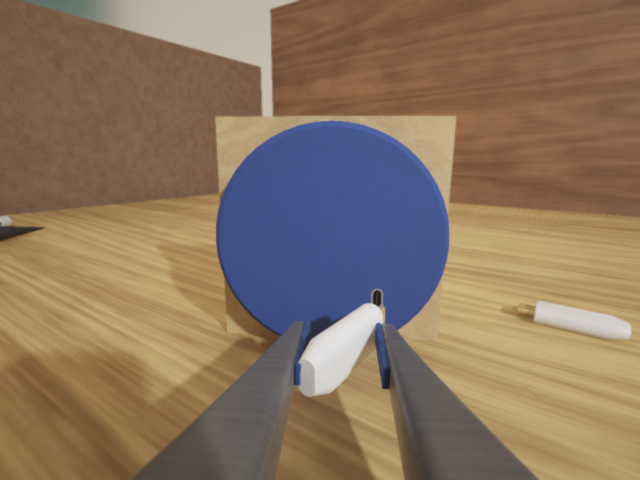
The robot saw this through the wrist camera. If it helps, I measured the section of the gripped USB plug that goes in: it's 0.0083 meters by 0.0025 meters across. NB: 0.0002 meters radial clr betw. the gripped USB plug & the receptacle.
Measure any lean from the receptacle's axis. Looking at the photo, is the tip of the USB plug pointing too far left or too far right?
It's pointing too far right.

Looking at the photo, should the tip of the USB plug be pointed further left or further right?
It should be pointed further left.

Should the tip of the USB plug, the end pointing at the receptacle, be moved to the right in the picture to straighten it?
No

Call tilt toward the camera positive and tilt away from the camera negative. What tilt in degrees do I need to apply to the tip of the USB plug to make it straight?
+9.0°

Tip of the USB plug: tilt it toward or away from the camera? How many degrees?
Toward, 9.0°

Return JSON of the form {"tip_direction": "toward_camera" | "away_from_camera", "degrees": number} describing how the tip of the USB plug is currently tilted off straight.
{"tip_direction": "away_from_camera", "degrees": 9.0}
